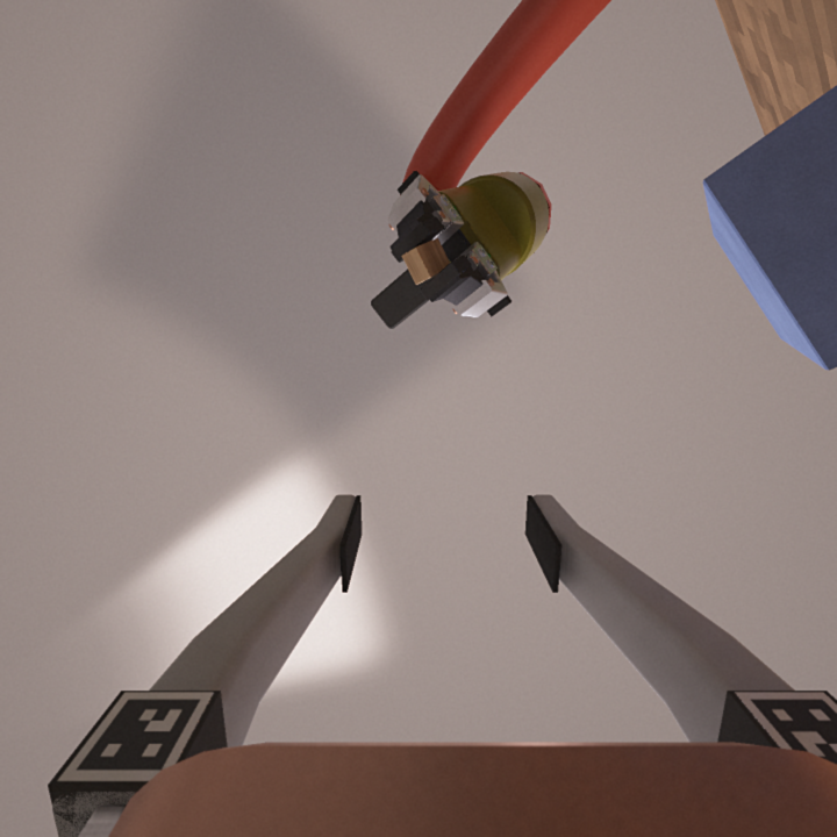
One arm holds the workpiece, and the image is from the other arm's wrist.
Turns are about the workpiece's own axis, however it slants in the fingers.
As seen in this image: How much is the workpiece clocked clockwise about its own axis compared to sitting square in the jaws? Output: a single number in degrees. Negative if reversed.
+12
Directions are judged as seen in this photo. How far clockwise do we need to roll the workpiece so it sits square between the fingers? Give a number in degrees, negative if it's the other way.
-12
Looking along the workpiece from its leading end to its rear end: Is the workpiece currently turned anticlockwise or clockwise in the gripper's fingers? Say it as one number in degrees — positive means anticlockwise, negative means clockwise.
-12
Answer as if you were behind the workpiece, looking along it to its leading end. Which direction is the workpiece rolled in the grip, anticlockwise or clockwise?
Anticlockwise
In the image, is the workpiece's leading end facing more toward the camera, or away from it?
Toward
